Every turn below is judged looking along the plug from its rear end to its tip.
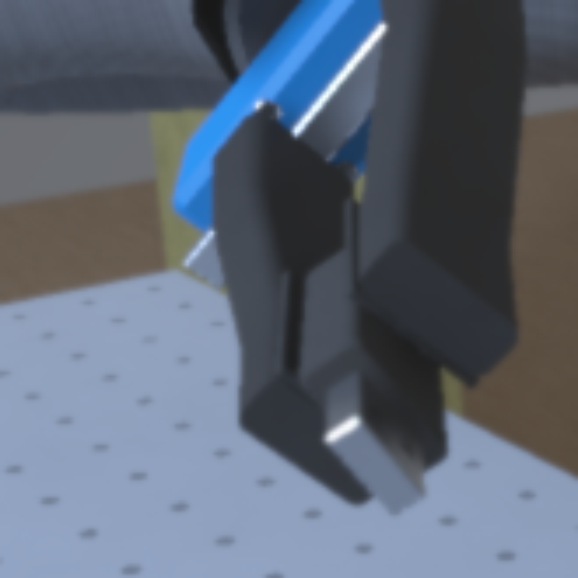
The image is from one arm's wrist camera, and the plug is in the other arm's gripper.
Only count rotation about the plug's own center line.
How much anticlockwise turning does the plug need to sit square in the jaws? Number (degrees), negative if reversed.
-13.8
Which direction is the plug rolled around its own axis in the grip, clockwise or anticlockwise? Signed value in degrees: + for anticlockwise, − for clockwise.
13.8
